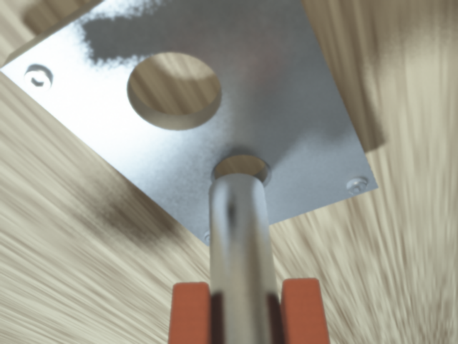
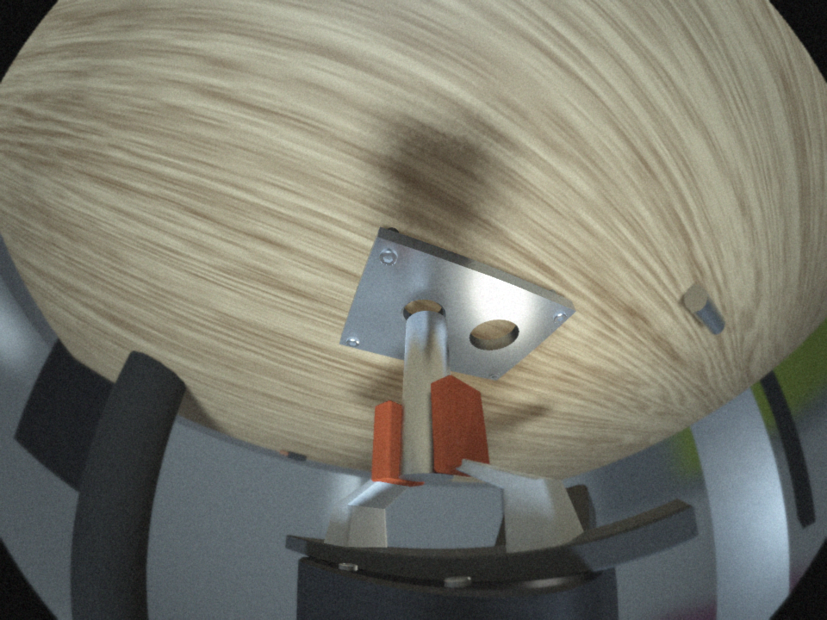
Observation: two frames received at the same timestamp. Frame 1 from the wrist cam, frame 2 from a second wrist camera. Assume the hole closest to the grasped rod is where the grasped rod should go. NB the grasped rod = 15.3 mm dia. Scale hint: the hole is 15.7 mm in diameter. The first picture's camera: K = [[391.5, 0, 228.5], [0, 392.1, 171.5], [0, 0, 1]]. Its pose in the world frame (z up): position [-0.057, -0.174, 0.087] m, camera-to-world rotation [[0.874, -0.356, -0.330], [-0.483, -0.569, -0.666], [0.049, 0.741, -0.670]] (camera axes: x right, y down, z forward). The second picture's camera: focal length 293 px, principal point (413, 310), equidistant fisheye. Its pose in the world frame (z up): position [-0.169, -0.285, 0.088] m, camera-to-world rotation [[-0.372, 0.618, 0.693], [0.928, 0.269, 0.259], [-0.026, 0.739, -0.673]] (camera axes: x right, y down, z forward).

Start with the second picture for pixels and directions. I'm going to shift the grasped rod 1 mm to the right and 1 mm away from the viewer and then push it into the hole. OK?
Not yet. That move goes the wrong way. Move the grasped rod 1 mm to the left and 1 mm away from the viewer. Then push it straight in.
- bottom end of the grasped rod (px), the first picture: (236, 192)
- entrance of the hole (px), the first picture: (241, 176)
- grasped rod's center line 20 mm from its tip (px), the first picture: (241, 255)
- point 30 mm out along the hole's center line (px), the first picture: (250, 272)
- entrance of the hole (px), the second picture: (423, 315)
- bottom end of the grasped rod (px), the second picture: (426, 324)
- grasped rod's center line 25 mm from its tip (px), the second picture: (427, 384)
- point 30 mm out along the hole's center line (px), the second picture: (422, 384)
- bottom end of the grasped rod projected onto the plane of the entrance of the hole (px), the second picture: (426, 313)
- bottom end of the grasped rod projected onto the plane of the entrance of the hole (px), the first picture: (234, 176)
